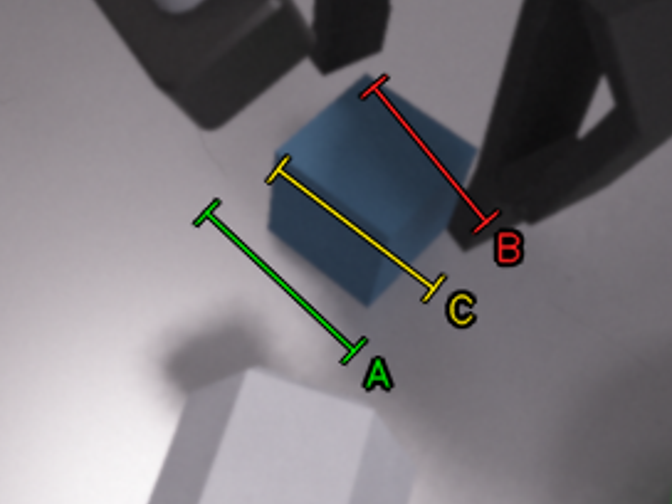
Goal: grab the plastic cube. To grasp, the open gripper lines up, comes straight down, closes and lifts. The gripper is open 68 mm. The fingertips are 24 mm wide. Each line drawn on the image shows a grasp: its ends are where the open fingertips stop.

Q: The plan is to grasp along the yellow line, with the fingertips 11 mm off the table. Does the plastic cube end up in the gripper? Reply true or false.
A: true
